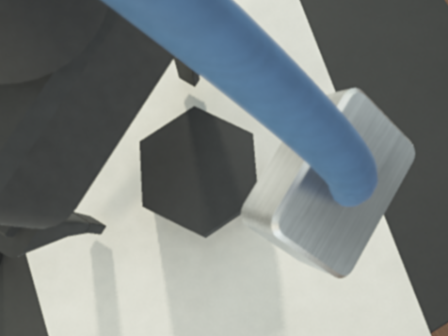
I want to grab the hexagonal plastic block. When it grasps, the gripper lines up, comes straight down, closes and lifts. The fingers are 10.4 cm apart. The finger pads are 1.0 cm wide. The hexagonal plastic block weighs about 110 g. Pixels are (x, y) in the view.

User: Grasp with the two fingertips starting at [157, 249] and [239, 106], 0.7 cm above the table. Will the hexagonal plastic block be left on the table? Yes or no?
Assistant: No
